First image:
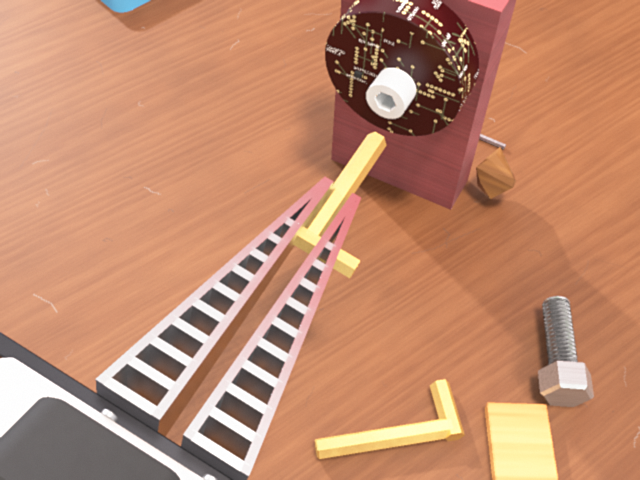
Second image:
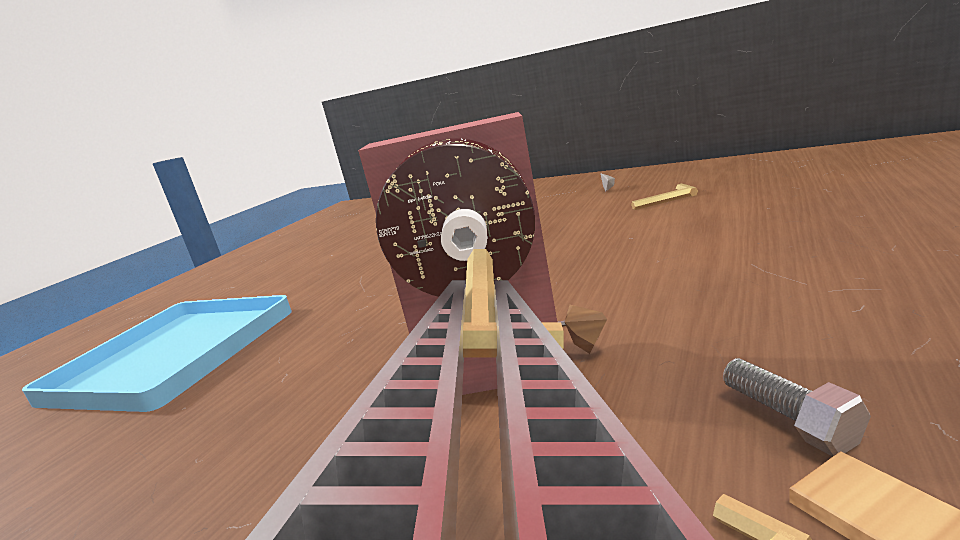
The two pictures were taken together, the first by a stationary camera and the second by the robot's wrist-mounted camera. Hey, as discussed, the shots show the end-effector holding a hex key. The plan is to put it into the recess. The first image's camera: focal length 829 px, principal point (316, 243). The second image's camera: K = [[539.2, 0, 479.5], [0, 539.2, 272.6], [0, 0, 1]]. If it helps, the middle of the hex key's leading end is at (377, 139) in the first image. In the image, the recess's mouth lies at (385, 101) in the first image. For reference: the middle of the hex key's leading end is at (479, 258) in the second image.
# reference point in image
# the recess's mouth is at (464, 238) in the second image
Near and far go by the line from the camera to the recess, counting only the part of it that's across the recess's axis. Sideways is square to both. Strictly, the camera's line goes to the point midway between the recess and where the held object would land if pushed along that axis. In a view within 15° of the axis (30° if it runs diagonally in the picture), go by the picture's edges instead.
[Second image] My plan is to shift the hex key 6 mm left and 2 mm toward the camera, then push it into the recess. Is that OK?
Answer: Not yet. Twist the hex key 12 deg counterclockwise, as seen from its tail end. Then make that move, and slide it straight in.
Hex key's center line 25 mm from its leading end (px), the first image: (347, 183)
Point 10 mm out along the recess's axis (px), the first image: (374, 117)
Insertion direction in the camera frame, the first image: [0.48, -0.70, 0.53]
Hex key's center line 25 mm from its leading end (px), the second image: (479, 289)
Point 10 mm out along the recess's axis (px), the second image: (463, 247)
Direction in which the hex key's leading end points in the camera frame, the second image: [0.00, -0.37, 0.93]
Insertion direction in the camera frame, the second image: [0.00, -0.34, 0.94]
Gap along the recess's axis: 17 mm
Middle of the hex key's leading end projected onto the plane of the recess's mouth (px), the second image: (479, 243)
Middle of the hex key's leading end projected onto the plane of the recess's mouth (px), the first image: (396, 112)
